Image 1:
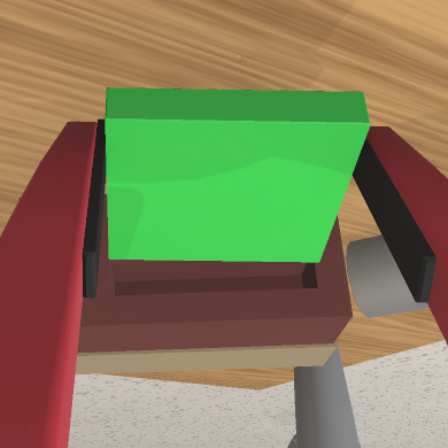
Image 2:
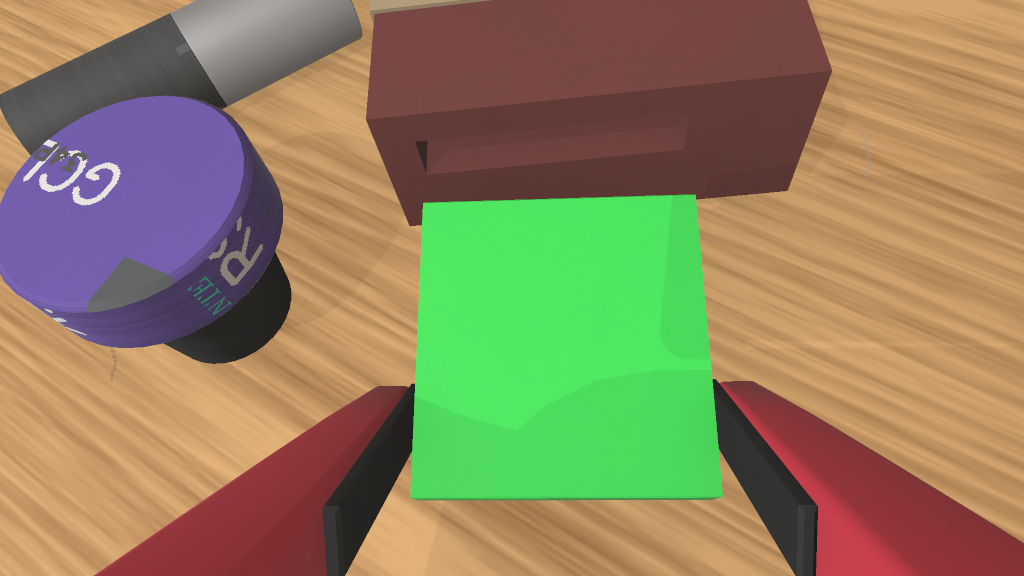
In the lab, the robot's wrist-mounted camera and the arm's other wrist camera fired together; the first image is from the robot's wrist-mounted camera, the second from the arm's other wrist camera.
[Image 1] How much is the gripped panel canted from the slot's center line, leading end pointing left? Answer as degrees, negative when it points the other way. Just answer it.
1
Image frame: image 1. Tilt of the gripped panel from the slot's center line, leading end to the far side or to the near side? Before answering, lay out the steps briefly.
If it were straight, the gripped panel would be seen about 20° from end-on
It's seen about 31° from end-on
Its back end leans 31 - 20 = 11° to the far side, so its leading end points to the near side
So: Near side
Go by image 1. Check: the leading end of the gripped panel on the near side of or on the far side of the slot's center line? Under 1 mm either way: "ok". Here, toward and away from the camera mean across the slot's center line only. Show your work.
Image 1: leading end at (213, 246), slot at (212, 272)
Image 2: leading end at (557, 207), slot at (551, 145)
Let g be the gap along the axis, d the offset away from image 1's camera, and s the offset to the right in image 1
s ≈ -0.4 mm
In image 1 it looks 4.8 mm out along the axis: 0.31 g + 0.95 d = 4.8
In image 2 it looks 9.0 mm out along the axis: 0.76 g + 0.64 d - 0.12 s = 9.0
Solving: g = 10.4 mm, d = 1.7 mm
So: Far side
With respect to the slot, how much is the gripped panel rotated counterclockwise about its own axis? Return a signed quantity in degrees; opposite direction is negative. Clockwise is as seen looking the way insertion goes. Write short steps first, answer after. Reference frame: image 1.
Across its leading end, its midline runs from (109, 244) to (317, 247)
Matched to the slot, that would run from (109, 247) to (316, 244)
So it's rolled about 2° clockwise
So: -2
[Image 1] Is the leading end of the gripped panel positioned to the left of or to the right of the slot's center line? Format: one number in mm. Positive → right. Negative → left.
-0.4
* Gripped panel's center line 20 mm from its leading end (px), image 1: (223, 186)
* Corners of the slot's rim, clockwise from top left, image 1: (109, 256), (312, 249), (317, 288), (110, 295)
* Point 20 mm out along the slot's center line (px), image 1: (216, 236)
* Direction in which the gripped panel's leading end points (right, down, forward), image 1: [-0.02, 0.63, 0.78]
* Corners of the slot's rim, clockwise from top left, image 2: (415, 141), (689, 113), (683, 149), (426, 174)
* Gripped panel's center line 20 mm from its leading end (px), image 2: (560, 338)
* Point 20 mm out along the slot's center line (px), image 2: (561, 256)
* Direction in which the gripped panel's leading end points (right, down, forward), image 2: [0.00, -0.95, 0.32]
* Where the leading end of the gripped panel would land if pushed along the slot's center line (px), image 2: (553, 152)
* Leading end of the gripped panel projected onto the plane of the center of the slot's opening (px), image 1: (211, 264)
